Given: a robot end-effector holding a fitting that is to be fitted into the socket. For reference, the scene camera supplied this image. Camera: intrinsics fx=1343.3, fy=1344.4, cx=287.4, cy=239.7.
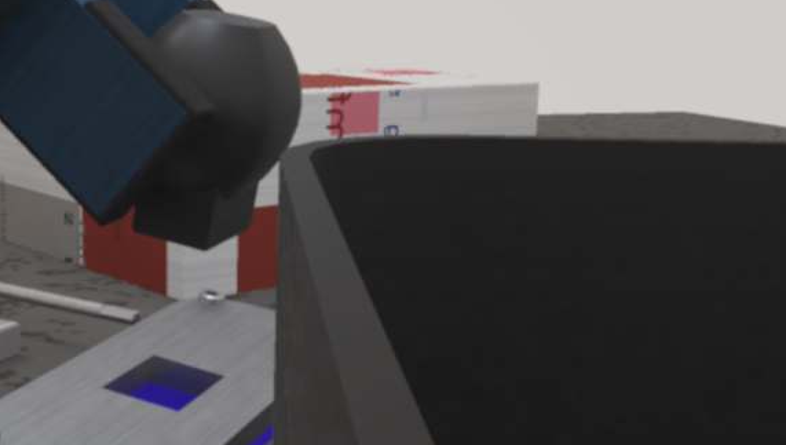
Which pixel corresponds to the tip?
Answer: (192, 231)
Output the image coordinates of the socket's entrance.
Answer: (165, 381)
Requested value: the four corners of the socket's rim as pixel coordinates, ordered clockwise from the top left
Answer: (101, 387), (153, 354), (225, 376), (178, 411)
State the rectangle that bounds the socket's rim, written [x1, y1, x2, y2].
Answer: [101, 354, 225, 411]
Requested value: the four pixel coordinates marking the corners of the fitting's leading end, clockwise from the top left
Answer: (133, 232), (181, 212), (247, 230), (205, 251)
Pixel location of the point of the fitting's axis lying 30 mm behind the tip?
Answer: (221, 64)
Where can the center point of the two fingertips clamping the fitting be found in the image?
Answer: (210, 153)
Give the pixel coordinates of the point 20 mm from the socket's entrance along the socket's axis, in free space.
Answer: (183, 279)
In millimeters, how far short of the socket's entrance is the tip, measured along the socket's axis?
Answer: 30 mm
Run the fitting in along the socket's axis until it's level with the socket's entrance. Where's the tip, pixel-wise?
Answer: (164, 387)
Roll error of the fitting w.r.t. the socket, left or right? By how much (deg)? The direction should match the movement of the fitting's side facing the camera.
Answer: 0.0 degrees
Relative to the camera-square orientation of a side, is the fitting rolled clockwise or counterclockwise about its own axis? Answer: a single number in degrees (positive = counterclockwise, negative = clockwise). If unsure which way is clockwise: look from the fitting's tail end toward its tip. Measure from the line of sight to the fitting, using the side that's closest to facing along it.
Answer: -20.1
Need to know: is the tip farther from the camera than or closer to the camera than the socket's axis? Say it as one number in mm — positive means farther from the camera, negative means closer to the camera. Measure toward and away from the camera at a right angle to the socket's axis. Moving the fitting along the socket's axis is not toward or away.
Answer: -3
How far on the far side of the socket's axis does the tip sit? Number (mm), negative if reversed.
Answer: -3
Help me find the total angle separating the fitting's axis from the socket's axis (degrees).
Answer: 0.4 degrees
